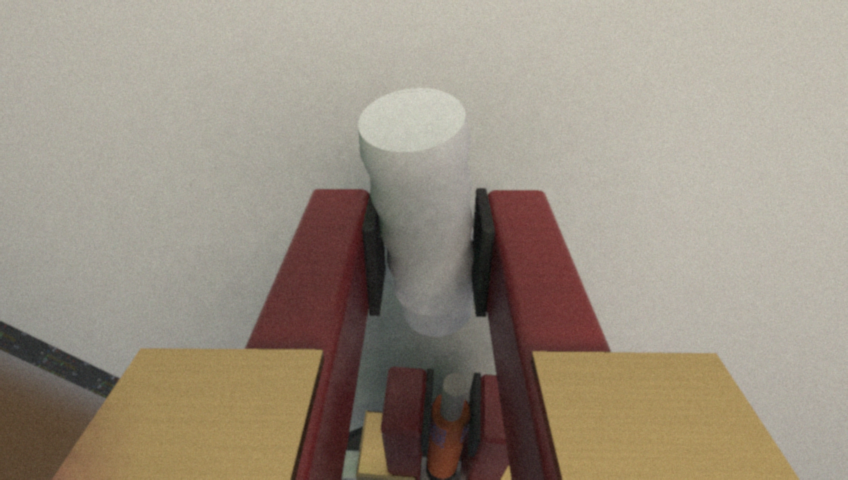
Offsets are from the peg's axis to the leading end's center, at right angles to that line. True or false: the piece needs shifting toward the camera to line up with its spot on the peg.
True
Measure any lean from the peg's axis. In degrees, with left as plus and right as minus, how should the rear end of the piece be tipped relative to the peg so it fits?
-7°
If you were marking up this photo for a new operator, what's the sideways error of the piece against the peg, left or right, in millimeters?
Left, 7.0 mm
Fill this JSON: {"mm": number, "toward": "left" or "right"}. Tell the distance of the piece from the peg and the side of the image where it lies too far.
{"mm": 7.0, "toward": "left"}
